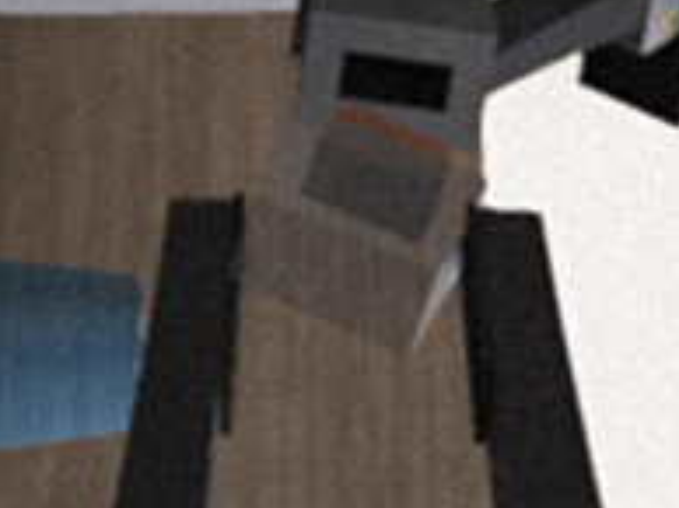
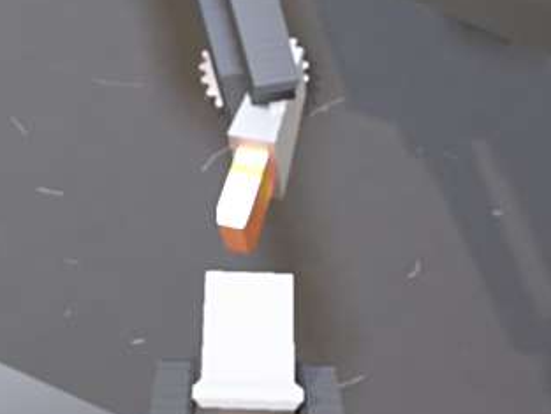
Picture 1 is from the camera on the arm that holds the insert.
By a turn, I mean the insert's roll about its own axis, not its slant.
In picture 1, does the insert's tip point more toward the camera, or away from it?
Away

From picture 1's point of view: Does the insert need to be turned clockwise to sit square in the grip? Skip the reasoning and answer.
No

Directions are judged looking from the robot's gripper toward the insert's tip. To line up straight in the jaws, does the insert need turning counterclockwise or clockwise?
Counterclockwise

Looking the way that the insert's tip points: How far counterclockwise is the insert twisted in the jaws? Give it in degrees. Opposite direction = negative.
-18
